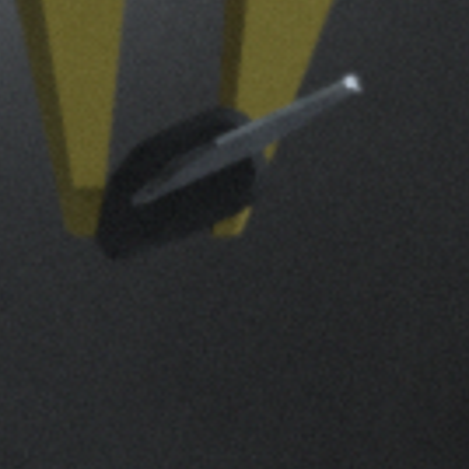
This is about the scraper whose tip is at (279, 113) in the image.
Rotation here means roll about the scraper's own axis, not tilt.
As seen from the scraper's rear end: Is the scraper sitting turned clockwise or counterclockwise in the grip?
clockwise

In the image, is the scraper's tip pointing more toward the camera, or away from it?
toward
